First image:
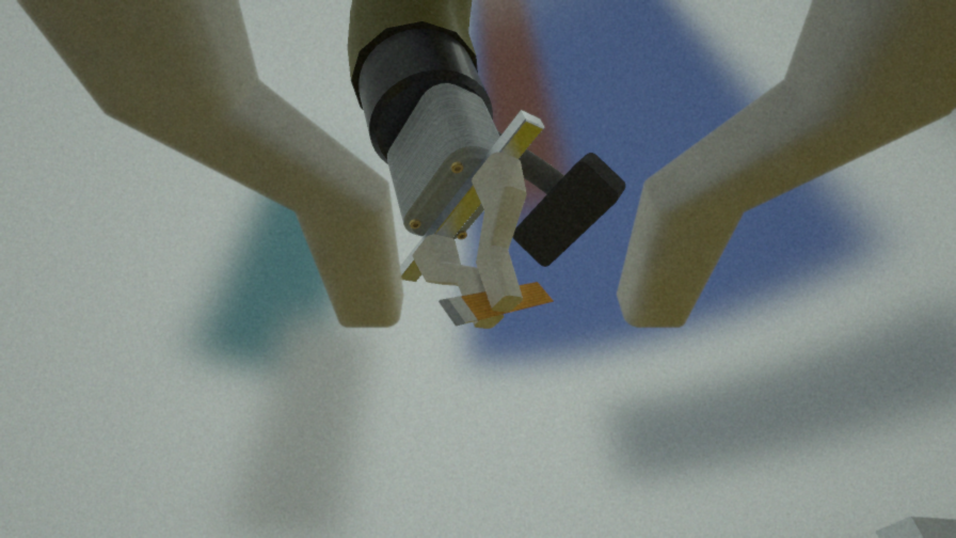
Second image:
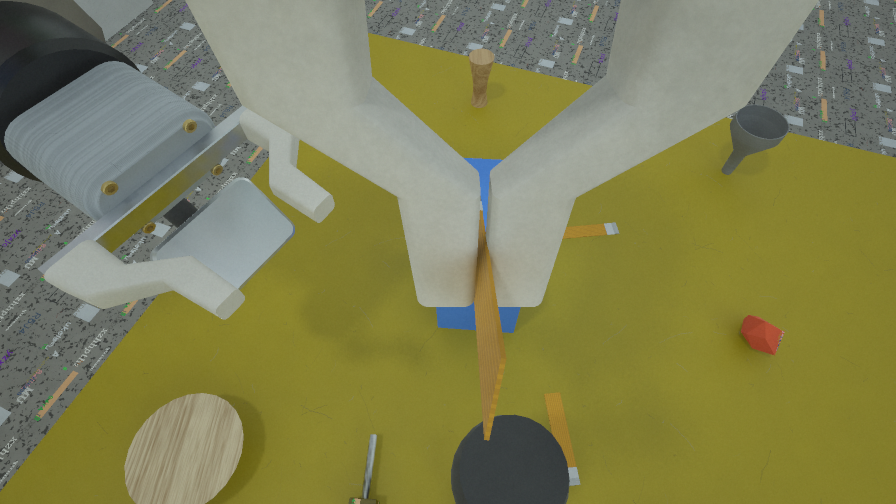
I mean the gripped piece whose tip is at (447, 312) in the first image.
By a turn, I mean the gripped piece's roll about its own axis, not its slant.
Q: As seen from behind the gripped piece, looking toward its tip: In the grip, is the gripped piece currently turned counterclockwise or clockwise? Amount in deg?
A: 7.1 degrees clockwise
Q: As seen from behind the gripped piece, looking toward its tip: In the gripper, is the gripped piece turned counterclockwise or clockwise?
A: Clockwise
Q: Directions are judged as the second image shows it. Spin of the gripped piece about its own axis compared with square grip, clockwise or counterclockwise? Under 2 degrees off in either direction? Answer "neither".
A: Clockwise
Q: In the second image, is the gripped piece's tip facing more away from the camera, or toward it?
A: Away
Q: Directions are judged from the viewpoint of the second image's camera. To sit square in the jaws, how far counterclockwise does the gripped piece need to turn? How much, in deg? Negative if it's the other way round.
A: 7.1
